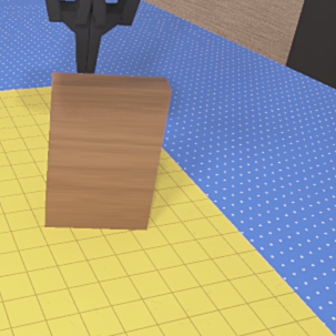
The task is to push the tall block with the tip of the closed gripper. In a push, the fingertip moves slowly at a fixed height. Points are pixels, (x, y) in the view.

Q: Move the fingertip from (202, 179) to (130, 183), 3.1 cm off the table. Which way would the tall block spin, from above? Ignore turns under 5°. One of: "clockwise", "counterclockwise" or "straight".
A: straight
